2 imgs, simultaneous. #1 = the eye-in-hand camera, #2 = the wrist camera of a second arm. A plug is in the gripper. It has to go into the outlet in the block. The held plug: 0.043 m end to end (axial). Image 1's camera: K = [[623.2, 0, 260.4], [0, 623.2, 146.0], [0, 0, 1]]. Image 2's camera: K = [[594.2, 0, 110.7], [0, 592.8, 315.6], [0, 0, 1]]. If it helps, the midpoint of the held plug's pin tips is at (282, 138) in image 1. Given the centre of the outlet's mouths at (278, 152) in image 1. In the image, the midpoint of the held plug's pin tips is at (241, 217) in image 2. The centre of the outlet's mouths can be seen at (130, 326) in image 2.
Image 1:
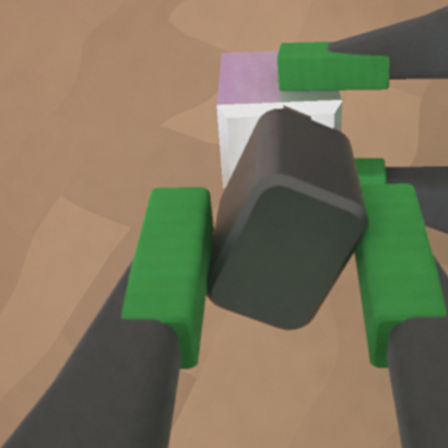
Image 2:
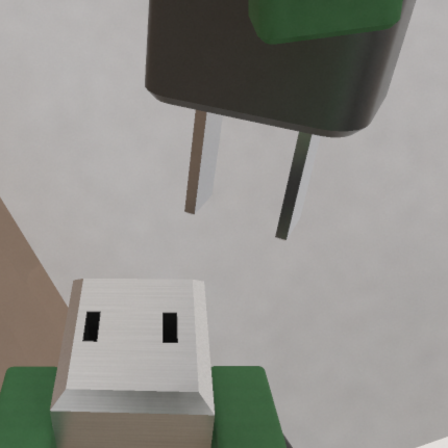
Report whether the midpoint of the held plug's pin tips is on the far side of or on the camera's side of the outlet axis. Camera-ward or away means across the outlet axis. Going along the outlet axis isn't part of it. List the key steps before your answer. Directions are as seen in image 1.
Image 1: tip at (282, 138), outlet at (278, 152)
Image 2: tip at (241, 217), outlet at (130, 326)
Let g be the gap along the axis, d the offset away from image 1's camera, and s the offset to the right in image 1
s ≈ 1.3 mm
In image 1 it looks -2.9 mm out along the axis: 0.5 g + 0.87 d - 0.01 s = -2.9
In image 2 it looks 14.5 mm out along the axis: 0.73 g - 0.01 d - 0.69 s = 14.5
Solving: g = 20.9 mm, d = -15.3 mm
Answer: camera's side
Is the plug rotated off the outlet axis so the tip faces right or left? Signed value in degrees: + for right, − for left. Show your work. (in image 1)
Tip at (282, 138)
30 mm back along its center line: (283, 216)
If it were straight, that would be at (292, 224)
The difference has a component of 7.9 px left
At about 6.04 px/mm, that's 7.9 / 6.04 = 1.3 mm
Its tail end leans asin(1.3 / 30) = 2° that way, so its tip points right
Answer: 2
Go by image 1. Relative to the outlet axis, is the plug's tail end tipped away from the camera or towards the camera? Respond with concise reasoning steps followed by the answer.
Tip at (282, 138)
30 mm back along its center line: (283, 216)
If it were straight, that would be at (292, 224)
The difference has a component of 8.5 px towards the camera
At about 4.92 px/mm, that's 8.5 / 4.92 = 1.7 mm
Its tail end leans asin(1.7 / 30) = 3° that way, so its tip points away from the camera
Answer: towards
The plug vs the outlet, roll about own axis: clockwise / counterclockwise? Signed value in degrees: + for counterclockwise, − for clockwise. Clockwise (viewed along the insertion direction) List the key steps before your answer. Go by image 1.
Across its tip, its midline runs from (269, 132) to (296, 143)
Matched to the outlet, that would run from (267, 138) to (298, 138)
So it's rolled about 25° clockwise
Answer: -25
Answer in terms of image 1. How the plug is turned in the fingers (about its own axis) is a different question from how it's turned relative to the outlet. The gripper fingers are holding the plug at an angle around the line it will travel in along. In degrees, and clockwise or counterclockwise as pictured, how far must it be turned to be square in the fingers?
25 degrees, counterclockwise
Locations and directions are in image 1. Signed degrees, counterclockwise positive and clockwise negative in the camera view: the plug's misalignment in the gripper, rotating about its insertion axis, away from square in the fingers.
-25°
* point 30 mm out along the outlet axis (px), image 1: (285, 224)
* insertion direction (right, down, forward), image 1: [-0.02, -0.49, 0.87]
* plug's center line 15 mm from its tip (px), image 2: (260, 108)
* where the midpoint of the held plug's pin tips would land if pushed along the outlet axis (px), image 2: (227, 328)
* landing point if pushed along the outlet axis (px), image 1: (278, 96)
